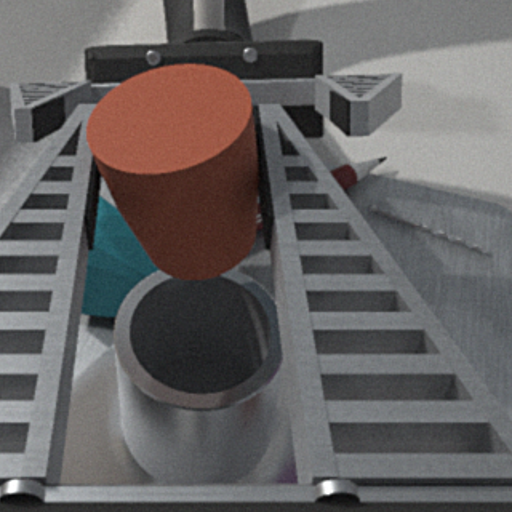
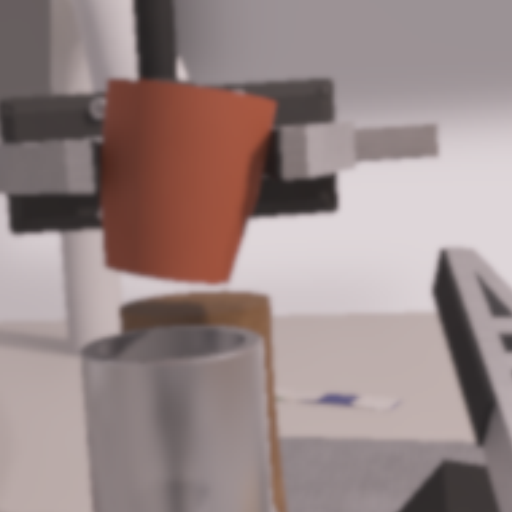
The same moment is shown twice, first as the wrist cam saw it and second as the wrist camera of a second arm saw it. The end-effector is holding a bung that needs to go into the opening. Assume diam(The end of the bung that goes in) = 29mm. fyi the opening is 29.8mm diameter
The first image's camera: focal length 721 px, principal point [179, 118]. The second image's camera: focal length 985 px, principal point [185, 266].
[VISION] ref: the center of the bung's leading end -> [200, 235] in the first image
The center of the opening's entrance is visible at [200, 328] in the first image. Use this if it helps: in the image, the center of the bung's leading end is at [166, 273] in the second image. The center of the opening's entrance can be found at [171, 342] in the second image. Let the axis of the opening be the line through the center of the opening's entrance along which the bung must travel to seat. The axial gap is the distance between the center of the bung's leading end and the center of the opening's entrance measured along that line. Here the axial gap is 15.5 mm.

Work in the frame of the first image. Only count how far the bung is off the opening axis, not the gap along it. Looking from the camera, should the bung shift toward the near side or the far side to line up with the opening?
Near side
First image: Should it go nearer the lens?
Yes
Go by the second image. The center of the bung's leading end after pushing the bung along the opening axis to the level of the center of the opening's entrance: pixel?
[172, 355]
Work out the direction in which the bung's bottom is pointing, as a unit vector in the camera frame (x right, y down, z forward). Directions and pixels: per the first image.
[0.20, 0.76, 0.62]
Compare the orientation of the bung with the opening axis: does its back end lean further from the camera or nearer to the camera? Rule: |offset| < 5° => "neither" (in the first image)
neither
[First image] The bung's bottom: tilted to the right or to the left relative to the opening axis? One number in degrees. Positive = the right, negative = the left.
+11
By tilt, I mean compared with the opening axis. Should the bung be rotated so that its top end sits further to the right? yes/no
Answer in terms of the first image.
yes
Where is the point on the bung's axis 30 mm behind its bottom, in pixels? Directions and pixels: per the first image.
[171, 127]
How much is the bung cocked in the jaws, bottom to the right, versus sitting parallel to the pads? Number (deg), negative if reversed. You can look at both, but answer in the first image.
+12
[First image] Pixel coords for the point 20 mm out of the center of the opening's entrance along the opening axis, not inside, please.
[201, 267]
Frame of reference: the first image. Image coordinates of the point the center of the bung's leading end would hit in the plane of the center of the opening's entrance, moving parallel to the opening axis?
[199, 281]
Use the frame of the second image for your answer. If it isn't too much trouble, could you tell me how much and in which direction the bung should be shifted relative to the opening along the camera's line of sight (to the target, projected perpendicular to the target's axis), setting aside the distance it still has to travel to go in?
12.3 mm away from the camera
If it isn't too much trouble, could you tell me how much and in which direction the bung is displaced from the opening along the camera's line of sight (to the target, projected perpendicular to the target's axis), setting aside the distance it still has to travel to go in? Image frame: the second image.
12.3 mm toward the camera
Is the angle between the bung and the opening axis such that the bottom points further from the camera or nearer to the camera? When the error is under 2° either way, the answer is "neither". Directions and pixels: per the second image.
neither
